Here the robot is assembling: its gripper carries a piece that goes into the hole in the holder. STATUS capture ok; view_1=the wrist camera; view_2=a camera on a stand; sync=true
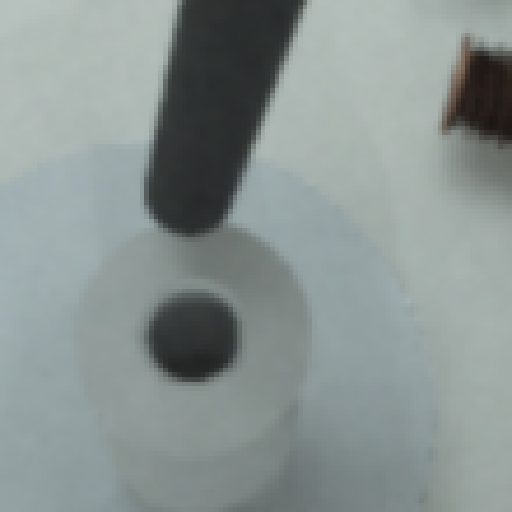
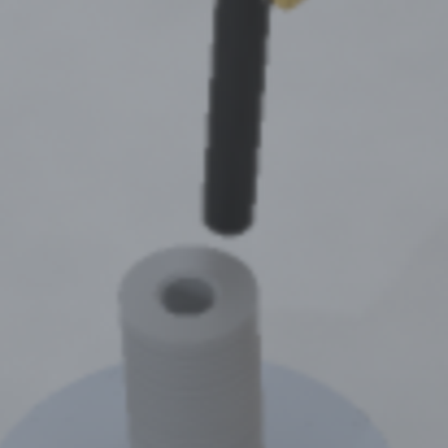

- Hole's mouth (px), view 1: (193, 333)
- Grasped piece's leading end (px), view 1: (189, 192)
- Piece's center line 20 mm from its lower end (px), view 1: (213, 102)
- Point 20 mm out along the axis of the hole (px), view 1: (189, 266)
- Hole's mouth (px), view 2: (188, 293)
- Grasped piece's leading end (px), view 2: (227, 217)
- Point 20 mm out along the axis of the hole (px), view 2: (182, 190)
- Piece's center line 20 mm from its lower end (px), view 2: (234, 119)
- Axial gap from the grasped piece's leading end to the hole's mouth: 7 mm
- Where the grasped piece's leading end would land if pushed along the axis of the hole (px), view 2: (229, 252)
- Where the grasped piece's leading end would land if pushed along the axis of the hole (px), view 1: (190, 218)

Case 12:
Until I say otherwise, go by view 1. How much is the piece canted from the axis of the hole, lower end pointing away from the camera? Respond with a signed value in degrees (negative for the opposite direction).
+0.6

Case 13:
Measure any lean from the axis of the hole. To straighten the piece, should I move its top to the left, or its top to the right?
Top to the left

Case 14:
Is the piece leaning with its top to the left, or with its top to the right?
Top to the right

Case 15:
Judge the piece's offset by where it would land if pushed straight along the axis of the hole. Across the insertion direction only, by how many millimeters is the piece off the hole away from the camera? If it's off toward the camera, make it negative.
+10 mm

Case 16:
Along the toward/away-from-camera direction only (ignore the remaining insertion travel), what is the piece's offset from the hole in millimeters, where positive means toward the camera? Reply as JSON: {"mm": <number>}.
{"mm": -10}

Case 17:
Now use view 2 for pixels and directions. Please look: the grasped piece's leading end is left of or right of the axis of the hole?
Right

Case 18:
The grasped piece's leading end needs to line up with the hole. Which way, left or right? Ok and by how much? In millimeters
6 mm left
